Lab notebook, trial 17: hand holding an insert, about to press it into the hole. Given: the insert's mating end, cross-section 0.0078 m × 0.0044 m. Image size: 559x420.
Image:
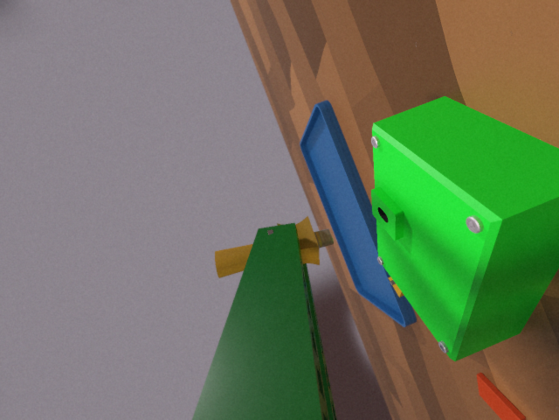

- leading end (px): (330, 236)
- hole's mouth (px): (382, 214)
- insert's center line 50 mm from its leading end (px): (219, 263)
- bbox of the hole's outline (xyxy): [377, 207, 388, 222]
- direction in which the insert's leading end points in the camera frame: [0.97, -0.23, 0.04]
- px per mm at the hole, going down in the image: 2.2
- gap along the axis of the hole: 0.0266 m
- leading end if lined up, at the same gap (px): (329, 236)
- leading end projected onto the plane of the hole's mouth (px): (386, 214)

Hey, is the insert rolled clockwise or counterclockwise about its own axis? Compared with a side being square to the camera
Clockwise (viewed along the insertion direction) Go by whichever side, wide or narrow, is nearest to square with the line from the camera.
counterclockwise

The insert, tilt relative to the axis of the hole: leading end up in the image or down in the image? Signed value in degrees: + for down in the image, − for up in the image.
+8

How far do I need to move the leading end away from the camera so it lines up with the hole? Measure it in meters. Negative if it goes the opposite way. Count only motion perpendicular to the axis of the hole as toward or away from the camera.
+0.0038

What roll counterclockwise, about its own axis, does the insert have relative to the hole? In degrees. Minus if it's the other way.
-9
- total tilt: 8°
